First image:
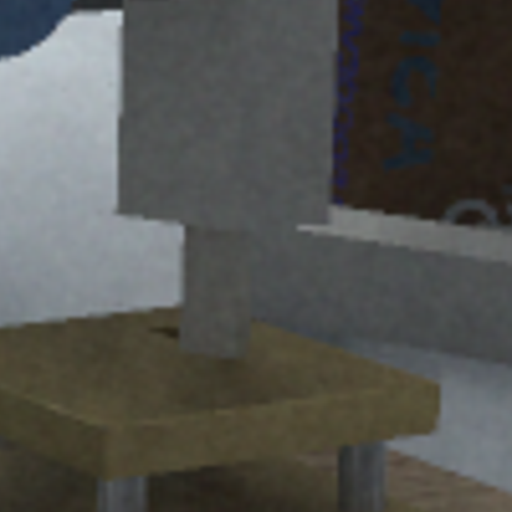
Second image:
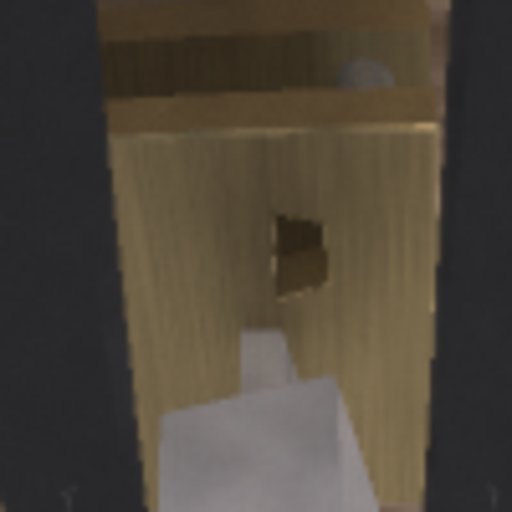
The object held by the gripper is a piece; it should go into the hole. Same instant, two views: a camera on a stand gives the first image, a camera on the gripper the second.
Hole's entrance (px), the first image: x=183, y=333
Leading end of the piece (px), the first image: x=217, y=353
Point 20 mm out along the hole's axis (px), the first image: x=187, y=150
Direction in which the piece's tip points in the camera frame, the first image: [-0.02, 0.98, 0.21]
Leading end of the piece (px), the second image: x=271, y=359
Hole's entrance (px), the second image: x=300, y=256
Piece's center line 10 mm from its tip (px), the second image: x=275, y=437
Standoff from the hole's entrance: 0.4 mm
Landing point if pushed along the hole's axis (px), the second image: x=272, y=356
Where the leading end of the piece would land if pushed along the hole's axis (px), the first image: x=217, y=356
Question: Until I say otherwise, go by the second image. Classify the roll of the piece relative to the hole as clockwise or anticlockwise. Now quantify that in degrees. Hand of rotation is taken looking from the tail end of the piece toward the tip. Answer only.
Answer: 12° anticlockwise
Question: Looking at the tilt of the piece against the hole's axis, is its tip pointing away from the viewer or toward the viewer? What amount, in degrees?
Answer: 3° away
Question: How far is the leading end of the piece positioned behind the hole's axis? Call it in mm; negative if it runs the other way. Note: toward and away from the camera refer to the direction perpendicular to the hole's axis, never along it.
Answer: 11.6
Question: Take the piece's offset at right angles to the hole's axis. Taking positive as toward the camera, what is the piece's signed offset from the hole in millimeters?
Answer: -11.6 mm
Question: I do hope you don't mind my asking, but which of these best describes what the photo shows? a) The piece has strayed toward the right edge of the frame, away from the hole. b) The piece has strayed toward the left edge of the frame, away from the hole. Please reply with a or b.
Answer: b
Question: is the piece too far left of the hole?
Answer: yes
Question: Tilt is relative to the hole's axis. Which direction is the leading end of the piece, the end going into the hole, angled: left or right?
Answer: left
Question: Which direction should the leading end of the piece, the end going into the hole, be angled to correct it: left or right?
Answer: right
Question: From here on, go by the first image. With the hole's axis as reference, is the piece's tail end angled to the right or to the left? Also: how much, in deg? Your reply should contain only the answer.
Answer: 1° right
